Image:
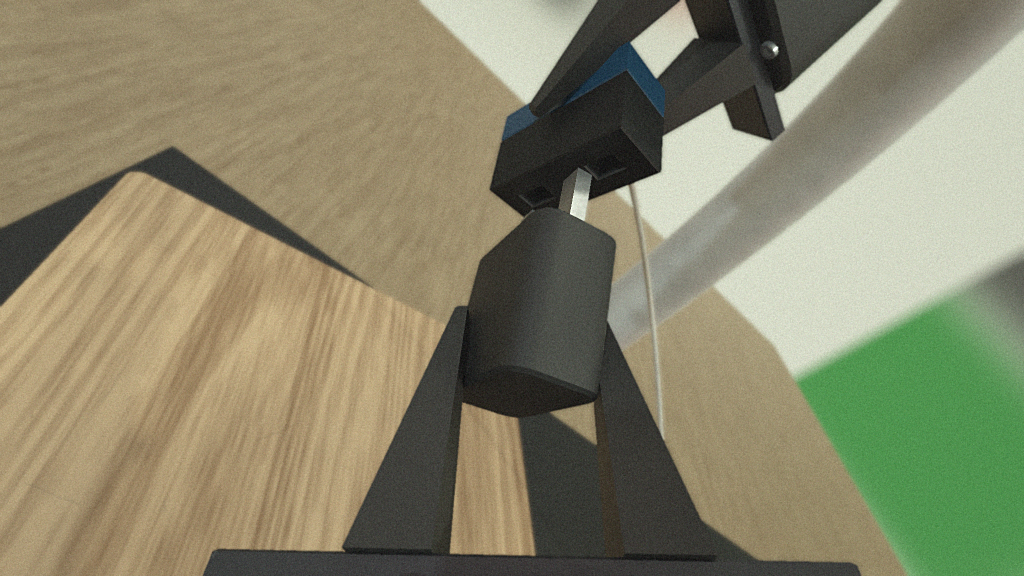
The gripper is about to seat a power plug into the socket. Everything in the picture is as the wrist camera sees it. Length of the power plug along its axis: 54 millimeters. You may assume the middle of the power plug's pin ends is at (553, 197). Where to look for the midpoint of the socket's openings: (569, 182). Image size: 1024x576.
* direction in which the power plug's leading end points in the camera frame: [0.20, -0.87, 0.44]
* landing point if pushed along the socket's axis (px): (555, 188)
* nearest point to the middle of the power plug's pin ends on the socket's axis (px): (567, 192)
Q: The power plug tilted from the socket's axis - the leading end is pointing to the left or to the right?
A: right
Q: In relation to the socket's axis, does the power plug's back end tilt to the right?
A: no
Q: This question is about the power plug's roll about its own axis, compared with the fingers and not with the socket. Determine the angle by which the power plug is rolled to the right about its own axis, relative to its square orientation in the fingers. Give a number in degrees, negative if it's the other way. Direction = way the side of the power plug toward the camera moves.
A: 29.7
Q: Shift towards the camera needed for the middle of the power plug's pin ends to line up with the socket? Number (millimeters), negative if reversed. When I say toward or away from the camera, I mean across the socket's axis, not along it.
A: 3.0
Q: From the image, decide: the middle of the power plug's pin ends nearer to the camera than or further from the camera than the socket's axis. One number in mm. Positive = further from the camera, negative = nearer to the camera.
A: 3.0
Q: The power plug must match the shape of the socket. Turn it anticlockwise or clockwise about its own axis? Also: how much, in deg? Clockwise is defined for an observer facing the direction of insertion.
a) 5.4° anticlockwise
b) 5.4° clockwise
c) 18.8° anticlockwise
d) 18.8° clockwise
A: d
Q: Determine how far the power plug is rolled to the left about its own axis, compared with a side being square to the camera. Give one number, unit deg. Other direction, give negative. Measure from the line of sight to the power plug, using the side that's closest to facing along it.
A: -25.3
